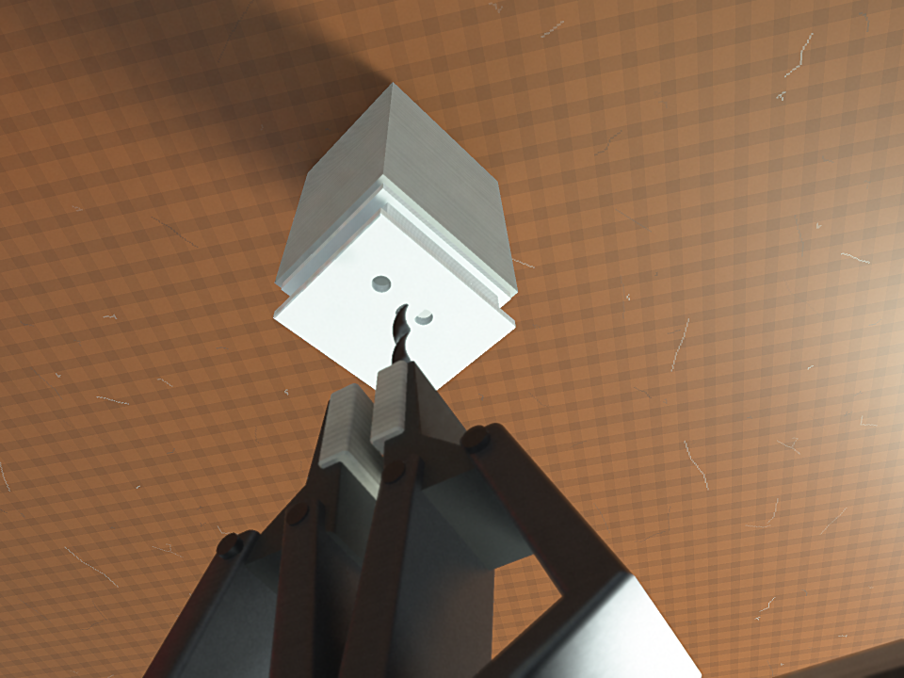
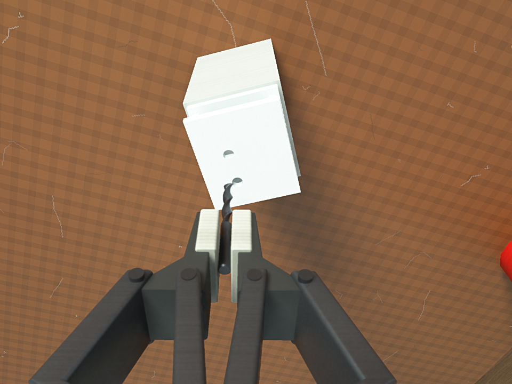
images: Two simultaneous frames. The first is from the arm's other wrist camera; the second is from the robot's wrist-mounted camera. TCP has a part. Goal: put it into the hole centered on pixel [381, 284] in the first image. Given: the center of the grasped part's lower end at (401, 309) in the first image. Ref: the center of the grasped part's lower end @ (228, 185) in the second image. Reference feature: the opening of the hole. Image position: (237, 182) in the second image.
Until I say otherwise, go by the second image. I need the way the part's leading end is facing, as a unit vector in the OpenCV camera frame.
[-0.03, -0.51, 0.86]
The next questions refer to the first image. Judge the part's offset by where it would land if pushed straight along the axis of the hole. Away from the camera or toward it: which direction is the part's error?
Away from the camera.
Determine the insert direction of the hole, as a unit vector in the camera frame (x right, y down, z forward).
[-0.03, -0.59, 0.81]
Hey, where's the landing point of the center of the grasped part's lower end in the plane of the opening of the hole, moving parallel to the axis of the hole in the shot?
(402, 289)
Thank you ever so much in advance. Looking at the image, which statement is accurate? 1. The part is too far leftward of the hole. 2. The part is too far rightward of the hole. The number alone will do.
2
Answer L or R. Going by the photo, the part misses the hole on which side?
R
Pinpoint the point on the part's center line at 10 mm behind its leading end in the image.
(401, 333)
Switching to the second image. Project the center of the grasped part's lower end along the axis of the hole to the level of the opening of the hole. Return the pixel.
(229, 174)
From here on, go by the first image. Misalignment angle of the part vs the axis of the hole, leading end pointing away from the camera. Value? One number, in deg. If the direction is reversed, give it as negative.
-2
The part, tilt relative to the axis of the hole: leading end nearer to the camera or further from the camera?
Nearer
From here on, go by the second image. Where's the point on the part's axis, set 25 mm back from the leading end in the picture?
(227, 215)
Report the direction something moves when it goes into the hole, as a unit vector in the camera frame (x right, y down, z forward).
[-0.02, -0.55, 0.84]
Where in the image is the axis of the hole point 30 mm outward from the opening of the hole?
(236, 219)
